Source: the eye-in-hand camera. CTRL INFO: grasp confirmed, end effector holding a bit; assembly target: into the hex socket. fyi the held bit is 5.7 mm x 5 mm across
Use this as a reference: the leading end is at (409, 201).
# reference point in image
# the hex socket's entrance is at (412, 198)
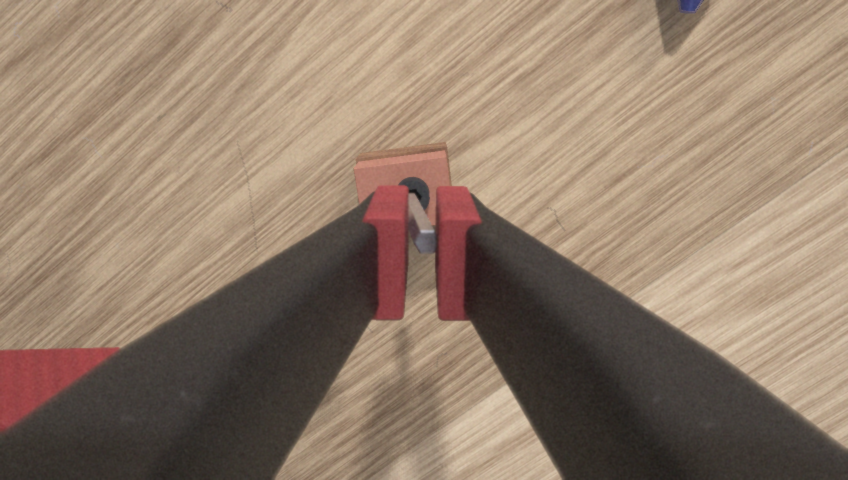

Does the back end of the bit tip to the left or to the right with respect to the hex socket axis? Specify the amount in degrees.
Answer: right, 6°
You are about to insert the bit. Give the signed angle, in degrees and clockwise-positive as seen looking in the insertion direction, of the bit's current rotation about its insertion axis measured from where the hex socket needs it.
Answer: +8°
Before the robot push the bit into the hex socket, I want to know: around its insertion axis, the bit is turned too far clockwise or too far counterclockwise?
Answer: Too far clockwise
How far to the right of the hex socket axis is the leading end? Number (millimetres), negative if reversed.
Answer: -0.4
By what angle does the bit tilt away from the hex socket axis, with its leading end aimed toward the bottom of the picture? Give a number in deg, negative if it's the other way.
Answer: 1
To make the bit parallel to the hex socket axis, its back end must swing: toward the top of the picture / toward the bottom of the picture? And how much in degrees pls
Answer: down, 1°
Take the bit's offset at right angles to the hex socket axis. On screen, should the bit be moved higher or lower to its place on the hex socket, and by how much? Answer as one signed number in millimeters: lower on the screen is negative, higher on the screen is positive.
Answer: -2.9 mm
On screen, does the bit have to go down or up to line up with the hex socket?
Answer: Down
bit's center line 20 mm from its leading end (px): (415, 215)
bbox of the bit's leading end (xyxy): [399, 193, 418, 210]
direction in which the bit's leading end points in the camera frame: [-0.10, -0.24, 0.97]
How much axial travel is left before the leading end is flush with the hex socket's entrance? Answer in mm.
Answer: Hard to tell from nearly end-on: roughly 5 to 25 mm. A look from the side would help.
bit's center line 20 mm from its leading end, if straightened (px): (407, 217)
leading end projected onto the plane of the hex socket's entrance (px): (410, 189)
